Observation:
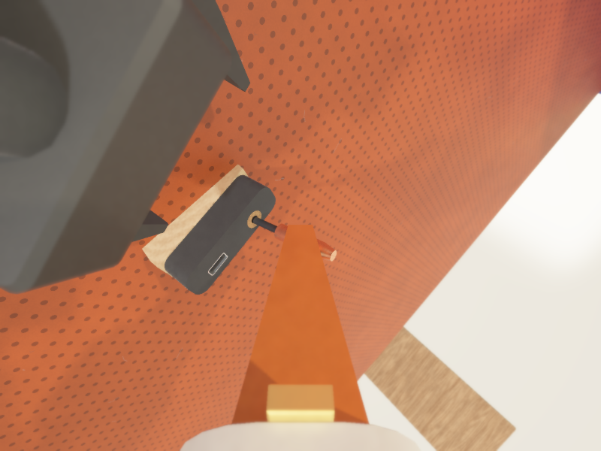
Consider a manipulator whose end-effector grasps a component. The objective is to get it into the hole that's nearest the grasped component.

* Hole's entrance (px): [254, 219]
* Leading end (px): [254, 220]
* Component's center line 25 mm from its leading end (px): [289, 236]
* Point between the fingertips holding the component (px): [300, 238]
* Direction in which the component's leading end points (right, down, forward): [-0.80, -0.34, 0.50]
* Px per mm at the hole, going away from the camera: 1.1
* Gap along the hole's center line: 0.3 mm
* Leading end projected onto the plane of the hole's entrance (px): [254, 219]

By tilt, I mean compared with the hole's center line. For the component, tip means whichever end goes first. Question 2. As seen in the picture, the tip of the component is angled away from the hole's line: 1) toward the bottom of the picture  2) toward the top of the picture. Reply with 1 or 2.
1
